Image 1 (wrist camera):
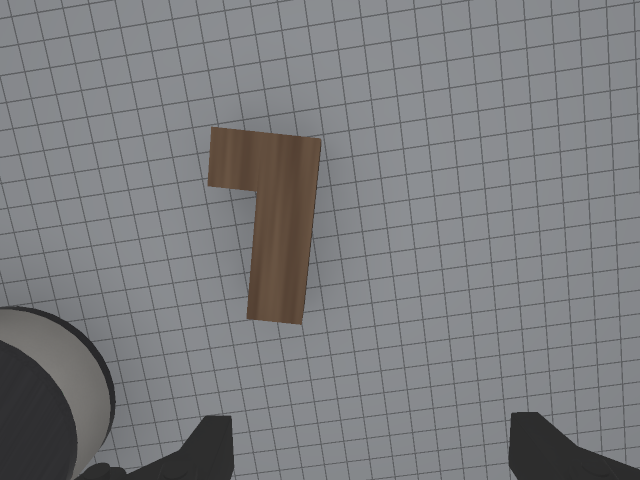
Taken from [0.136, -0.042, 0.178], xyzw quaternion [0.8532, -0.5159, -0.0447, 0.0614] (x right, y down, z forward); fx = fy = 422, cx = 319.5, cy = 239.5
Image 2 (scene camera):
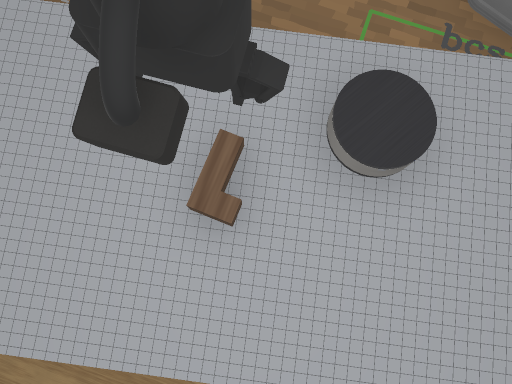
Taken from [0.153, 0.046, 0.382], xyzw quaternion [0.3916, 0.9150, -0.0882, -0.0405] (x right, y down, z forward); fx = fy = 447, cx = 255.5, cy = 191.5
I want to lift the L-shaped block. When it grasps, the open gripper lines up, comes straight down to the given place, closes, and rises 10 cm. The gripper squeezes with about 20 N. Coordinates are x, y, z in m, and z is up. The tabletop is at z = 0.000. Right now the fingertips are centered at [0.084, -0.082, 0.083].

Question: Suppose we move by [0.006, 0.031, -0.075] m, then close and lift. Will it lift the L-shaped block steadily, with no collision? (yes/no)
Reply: yes
